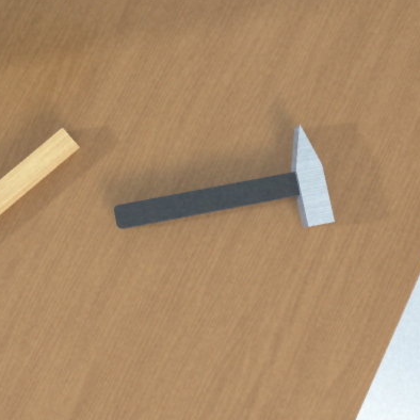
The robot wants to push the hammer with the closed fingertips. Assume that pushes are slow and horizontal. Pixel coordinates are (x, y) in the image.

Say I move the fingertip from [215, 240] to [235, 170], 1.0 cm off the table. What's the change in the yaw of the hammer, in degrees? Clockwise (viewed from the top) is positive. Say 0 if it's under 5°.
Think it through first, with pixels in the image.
In the image, it goes mostly up.
The center of mass is at [298, 186].
The push's line passes left of the center of mass.
Pushing up, left of the center of mass, turns it clockwise.
Answer: 37
